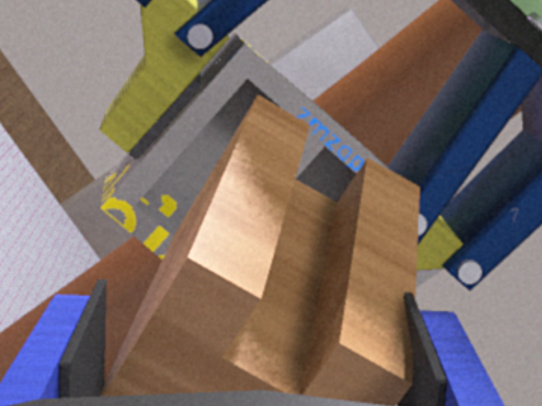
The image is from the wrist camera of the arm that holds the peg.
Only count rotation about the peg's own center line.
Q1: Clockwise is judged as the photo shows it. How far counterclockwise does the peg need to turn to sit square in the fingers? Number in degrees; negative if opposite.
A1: 26
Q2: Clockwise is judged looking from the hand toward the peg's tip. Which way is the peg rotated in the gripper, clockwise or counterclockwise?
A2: Clockwise
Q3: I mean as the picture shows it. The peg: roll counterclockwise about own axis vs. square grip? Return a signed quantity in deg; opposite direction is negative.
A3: -26
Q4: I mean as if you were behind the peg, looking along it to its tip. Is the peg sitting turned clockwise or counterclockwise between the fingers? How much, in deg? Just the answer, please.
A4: Clockwise, 26°
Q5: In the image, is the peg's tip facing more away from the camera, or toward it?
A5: Away
